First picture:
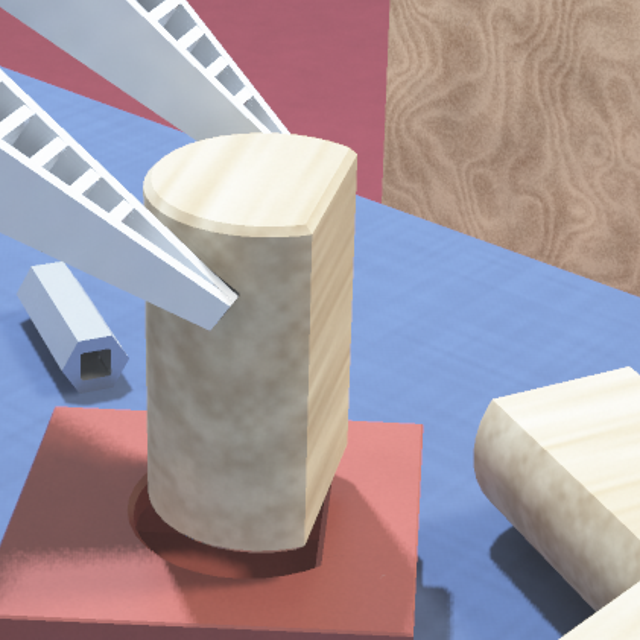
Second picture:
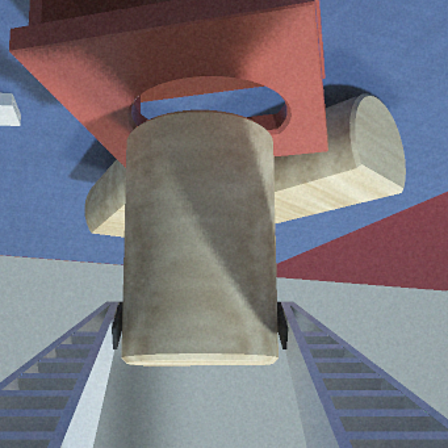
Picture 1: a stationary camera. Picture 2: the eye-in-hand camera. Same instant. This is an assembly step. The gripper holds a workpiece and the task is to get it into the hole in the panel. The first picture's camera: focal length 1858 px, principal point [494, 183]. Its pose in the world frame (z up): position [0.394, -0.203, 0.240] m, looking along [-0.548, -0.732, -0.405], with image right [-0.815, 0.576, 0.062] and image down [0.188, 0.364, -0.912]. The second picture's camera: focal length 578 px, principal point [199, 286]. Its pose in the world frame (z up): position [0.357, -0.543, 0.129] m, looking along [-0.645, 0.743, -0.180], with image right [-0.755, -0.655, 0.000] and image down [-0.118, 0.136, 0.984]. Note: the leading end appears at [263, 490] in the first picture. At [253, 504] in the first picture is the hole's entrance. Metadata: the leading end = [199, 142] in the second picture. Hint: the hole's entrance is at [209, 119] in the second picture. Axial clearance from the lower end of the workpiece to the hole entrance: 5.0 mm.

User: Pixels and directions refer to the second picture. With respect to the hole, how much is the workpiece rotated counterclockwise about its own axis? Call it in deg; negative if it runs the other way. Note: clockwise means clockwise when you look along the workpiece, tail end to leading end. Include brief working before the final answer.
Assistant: Across its leading end, its midline runs from [133, 145] to [268, 139]
Matched to the hole, that would run from [136, 149] to [267, 135]
So it's rolled about 9° clockwise
Answer: -9
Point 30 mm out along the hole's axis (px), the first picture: [254, 350]
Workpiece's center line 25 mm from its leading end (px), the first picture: [265, 360]
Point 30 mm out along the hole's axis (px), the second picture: [209, 231]
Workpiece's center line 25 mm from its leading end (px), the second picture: [199, 234]
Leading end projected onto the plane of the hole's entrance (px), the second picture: [199, 124]
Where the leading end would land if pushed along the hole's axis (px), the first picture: [263, 515]
